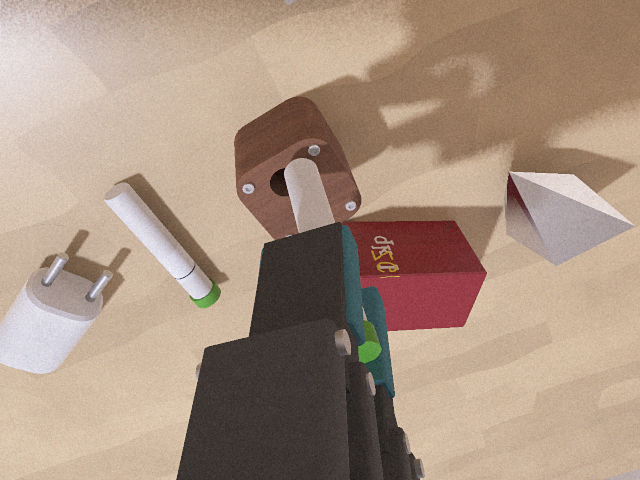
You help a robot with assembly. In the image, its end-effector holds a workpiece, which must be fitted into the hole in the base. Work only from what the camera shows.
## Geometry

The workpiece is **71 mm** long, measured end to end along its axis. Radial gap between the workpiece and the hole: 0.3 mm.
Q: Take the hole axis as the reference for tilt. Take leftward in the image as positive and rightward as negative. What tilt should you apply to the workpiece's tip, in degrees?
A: -2.1°
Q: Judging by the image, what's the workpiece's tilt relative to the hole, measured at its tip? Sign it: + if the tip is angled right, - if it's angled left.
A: -2.1°
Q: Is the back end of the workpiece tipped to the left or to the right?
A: right
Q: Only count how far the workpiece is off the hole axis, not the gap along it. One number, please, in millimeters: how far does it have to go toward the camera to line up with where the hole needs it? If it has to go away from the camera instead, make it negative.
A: -6 mm
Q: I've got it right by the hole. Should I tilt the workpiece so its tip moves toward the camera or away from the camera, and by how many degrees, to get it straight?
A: Tip away from the camera, 10.1°
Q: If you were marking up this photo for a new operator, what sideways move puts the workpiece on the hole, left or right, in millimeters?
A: Left, 6 mm
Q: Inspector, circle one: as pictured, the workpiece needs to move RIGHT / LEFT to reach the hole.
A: Left
